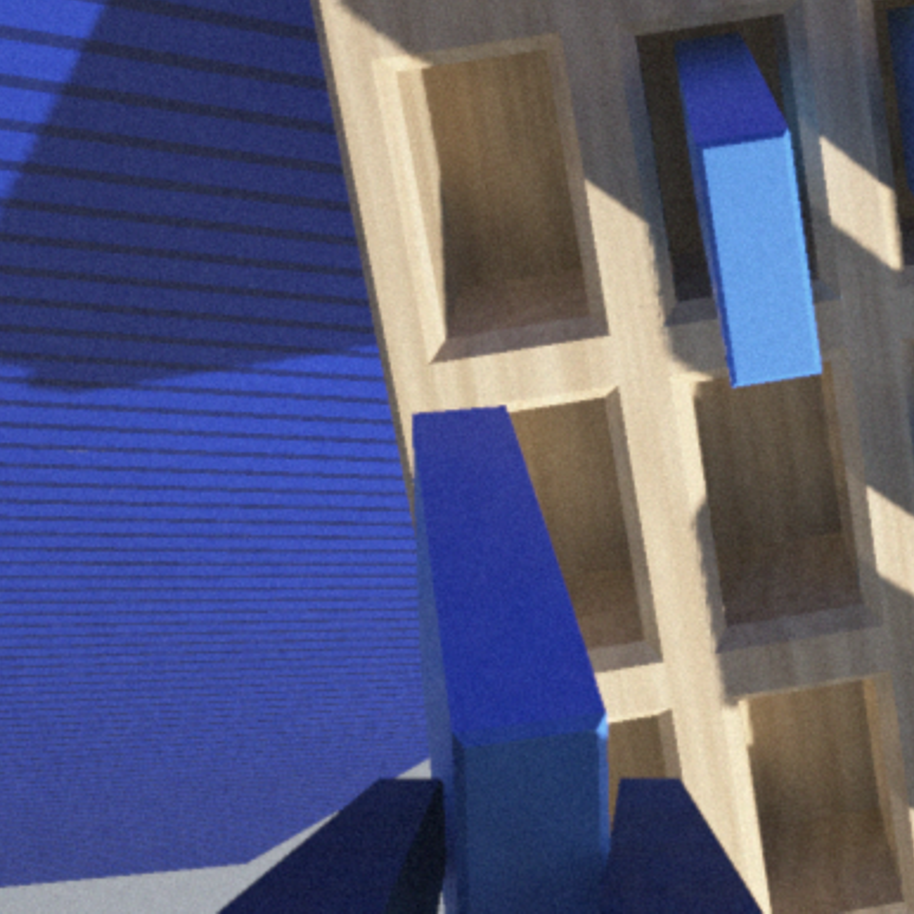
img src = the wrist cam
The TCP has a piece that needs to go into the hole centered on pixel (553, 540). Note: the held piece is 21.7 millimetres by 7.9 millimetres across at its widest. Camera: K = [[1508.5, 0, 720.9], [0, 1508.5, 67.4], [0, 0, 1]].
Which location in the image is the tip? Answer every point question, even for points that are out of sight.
(462, 531)

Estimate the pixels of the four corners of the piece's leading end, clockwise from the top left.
(418, 417), (499, 409), (505, 642), (426, 652)

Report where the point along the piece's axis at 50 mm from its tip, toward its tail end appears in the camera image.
(531, 898)

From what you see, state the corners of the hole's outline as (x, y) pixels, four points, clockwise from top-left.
(458, 426), (603, 403), (644, 650), (504, 673)

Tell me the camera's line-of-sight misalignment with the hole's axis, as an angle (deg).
28 degrees

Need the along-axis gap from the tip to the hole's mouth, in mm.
34.4 mm

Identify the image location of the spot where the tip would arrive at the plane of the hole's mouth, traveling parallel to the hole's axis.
(494, 376)

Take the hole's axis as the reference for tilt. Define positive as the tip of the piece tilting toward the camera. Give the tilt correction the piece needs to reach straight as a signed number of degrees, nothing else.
6

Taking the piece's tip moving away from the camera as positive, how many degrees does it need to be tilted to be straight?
-6°

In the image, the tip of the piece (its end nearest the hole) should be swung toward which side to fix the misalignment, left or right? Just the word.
right

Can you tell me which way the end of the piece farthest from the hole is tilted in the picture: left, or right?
Right

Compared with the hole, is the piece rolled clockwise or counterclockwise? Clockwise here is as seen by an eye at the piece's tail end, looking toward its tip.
Clockwise

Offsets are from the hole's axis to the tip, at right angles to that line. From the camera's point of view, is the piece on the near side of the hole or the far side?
The near side.

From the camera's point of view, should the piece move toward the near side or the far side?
Toward the far side.

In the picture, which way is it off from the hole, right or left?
left
